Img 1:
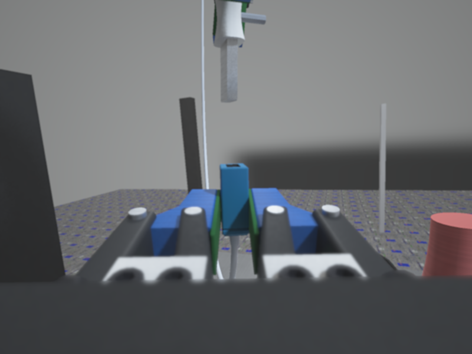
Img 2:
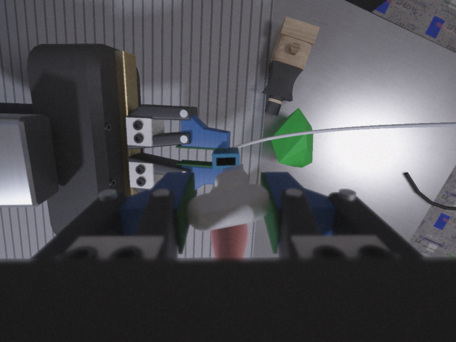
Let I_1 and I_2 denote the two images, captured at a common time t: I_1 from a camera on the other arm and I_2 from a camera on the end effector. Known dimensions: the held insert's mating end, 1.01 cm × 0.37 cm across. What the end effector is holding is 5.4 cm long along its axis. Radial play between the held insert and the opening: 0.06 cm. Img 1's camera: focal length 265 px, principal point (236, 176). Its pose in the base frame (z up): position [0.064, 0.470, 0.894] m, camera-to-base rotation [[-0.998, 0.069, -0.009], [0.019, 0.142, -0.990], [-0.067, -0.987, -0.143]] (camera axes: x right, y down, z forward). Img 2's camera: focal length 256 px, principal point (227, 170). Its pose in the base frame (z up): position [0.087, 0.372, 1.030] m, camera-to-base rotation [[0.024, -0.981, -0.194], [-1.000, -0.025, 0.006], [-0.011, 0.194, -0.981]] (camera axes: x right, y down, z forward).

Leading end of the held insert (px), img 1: (228, 101)
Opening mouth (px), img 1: (232, 165)
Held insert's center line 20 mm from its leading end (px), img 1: (228, 42)
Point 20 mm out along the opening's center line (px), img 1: (231, 108)
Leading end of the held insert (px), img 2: (234, 169)
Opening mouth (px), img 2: (225, 161)
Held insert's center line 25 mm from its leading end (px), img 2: (231, 185)
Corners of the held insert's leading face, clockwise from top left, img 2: (223, 168), (242, 163), (244, 170), (225, 174)
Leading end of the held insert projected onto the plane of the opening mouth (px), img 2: (233, 160)
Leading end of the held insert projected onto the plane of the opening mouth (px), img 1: (230, 164)
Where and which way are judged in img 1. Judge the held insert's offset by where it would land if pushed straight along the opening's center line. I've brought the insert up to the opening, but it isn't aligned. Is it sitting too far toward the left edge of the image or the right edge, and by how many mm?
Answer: The left edge, 1 mm
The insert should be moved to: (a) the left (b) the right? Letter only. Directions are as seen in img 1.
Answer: b
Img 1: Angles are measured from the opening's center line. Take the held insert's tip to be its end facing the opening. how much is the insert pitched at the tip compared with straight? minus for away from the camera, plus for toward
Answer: -3°
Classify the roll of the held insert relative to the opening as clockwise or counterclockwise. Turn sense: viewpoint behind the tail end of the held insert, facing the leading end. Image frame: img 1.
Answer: Counterclockwise
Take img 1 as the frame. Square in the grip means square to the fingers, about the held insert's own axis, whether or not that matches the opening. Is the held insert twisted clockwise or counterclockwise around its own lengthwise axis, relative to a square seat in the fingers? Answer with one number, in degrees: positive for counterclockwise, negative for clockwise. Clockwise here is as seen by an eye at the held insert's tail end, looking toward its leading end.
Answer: 13
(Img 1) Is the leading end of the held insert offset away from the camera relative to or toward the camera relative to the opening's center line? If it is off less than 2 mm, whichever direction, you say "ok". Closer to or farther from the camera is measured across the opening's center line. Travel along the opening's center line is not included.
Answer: Away
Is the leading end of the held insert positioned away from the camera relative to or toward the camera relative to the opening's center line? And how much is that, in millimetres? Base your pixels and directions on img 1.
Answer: 4 mm away
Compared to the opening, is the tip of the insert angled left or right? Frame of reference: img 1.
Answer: Left.
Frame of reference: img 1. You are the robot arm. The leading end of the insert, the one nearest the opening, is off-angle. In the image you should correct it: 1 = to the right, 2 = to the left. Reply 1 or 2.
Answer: 1
